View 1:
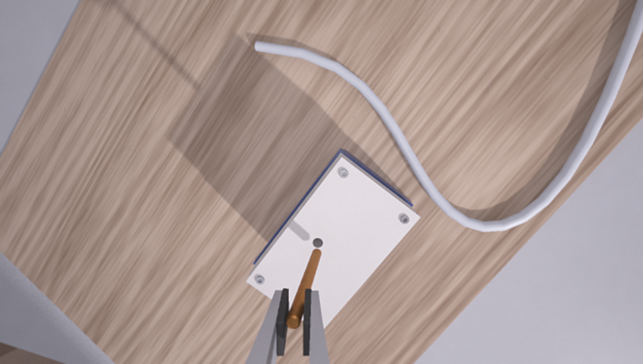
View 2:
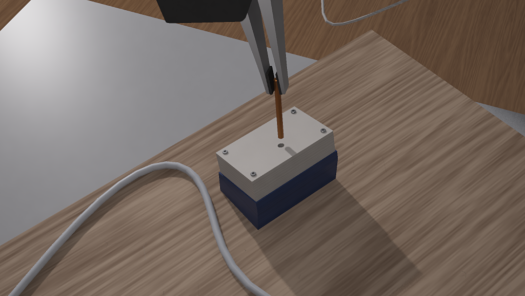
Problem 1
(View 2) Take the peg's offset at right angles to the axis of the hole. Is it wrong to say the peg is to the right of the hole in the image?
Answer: No
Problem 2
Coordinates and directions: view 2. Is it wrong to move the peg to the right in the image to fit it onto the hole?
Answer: Yes
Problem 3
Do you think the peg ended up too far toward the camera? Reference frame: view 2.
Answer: No
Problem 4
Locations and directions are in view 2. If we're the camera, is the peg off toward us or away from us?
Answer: away from us
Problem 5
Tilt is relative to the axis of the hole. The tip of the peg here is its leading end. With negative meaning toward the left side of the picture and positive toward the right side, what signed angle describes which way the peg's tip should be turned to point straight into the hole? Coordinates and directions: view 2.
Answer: +4°
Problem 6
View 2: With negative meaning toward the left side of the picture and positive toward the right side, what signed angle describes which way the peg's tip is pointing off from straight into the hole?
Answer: -4°
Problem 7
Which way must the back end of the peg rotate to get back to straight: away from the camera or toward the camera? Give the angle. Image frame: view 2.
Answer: Away from the camera, 3°
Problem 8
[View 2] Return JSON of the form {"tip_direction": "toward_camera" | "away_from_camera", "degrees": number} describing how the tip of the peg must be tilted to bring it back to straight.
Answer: {"tip_direction": "toward_camera", "degrees": 3}
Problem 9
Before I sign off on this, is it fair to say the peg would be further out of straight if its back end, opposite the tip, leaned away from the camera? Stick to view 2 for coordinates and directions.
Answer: No
